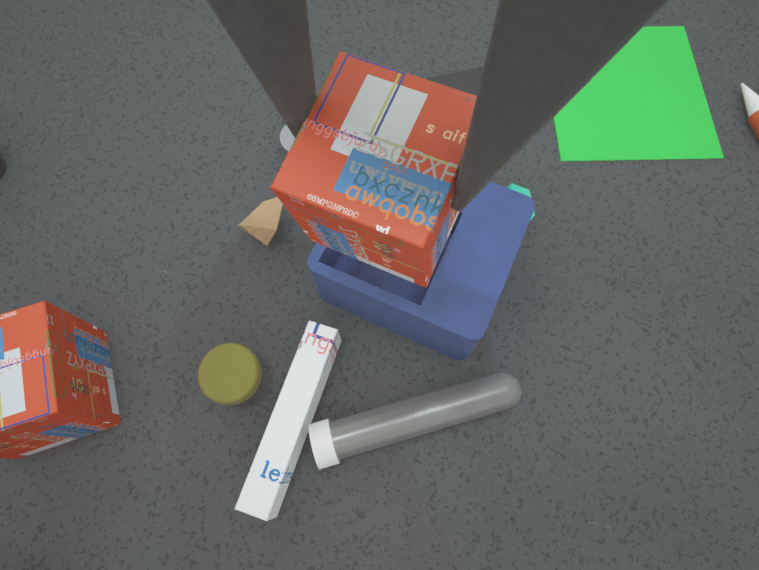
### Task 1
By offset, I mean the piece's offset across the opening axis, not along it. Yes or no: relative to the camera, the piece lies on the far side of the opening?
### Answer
No

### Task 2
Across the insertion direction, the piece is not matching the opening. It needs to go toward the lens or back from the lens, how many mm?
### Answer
Back from the lens, 6.4 mm.

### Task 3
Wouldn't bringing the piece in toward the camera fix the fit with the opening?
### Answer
No

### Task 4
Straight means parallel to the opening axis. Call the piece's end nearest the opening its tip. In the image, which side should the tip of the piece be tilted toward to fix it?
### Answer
Left

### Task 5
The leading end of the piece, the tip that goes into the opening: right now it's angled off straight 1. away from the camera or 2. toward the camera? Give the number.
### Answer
1

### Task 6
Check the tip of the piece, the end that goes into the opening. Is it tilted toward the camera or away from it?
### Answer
Away from it

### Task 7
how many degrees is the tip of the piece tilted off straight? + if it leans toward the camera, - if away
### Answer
-8°
